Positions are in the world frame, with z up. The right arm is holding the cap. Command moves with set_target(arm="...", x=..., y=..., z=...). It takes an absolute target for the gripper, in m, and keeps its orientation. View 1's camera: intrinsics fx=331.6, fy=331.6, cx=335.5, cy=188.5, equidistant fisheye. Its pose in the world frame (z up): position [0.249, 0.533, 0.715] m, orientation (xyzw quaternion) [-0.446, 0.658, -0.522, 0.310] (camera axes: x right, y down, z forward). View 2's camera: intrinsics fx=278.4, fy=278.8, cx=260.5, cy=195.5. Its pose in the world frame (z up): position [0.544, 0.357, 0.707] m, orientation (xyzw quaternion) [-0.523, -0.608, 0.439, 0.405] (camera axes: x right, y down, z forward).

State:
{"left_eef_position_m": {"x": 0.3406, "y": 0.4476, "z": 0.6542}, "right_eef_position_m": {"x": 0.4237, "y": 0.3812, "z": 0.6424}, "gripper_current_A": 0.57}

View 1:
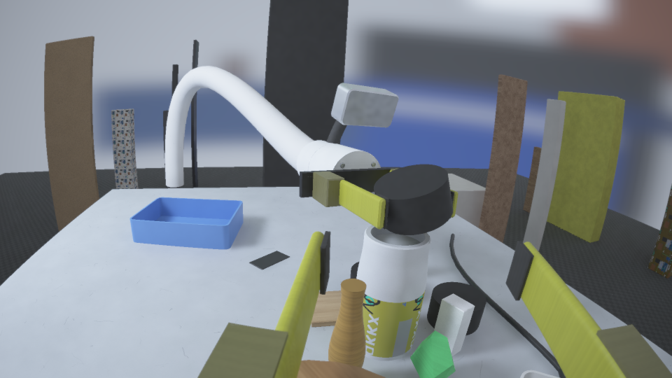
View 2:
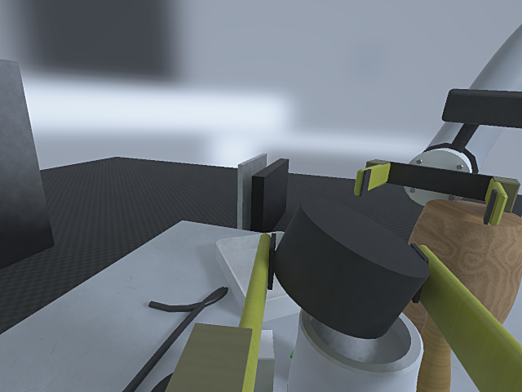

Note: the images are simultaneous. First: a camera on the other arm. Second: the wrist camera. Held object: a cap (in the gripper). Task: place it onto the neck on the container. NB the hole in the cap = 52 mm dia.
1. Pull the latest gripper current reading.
0.57 A
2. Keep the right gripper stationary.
set_target(arm="right", x=0.4237, y=0.3812, z=0.6424)
